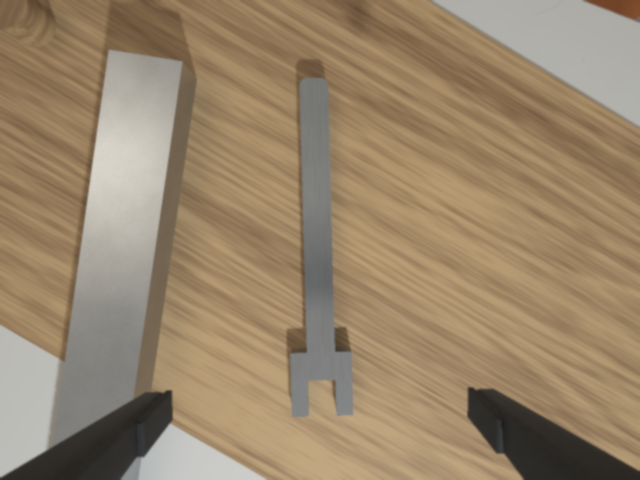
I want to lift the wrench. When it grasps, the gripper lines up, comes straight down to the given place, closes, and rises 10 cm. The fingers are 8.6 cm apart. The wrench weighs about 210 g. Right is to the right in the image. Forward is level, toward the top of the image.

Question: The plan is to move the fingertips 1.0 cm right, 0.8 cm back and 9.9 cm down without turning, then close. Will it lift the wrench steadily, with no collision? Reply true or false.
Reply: true

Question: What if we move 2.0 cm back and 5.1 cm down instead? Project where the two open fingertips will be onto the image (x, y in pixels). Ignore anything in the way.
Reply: [217, 397] and [421, 395]

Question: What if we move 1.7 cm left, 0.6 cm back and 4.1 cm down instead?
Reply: [168, 374] and [384, 372]
